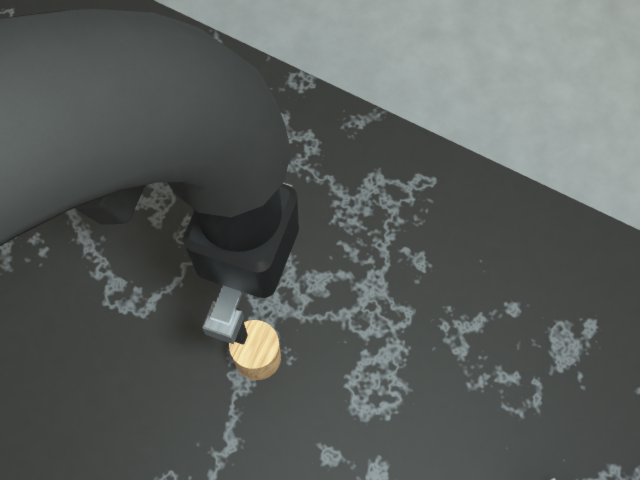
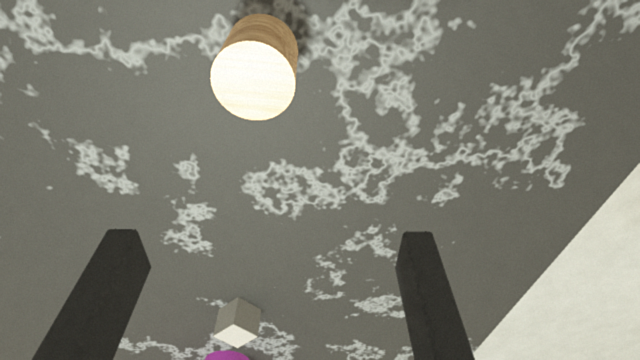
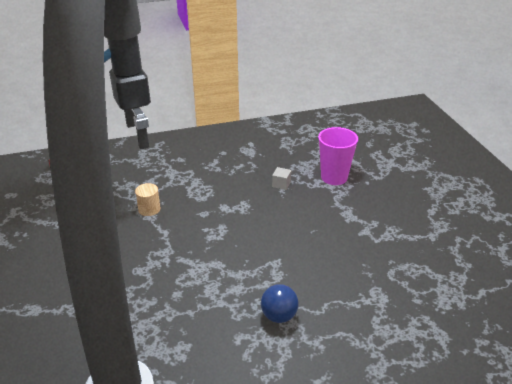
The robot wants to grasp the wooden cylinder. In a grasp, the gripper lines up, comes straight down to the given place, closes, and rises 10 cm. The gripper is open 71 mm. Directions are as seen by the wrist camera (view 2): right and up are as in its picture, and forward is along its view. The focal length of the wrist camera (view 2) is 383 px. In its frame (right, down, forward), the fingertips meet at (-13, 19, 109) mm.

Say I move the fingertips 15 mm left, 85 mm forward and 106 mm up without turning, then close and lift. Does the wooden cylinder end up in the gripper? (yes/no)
no
